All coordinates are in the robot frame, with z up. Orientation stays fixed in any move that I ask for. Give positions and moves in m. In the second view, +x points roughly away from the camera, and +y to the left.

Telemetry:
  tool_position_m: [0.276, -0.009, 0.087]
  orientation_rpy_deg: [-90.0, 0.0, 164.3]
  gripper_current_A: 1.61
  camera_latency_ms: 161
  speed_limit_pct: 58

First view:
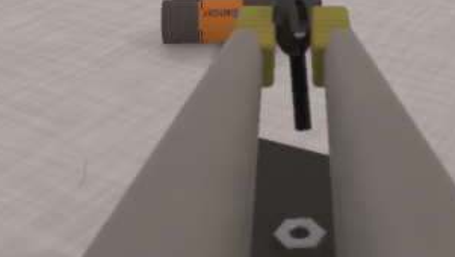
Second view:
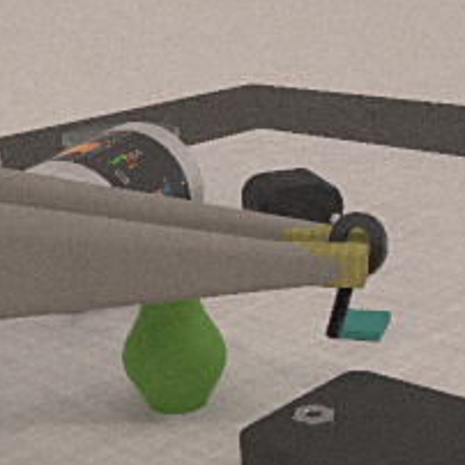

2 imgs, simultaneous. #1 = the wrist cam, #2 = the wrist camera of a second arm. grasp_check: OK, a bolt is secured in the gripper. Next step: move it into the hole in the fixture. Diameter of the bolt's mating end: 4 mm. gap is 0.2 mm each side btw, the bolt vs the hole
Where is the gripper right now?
[0.276, -0.009, 0.087]
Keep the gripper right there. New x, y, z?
[0.276, -0.009, 0.087]
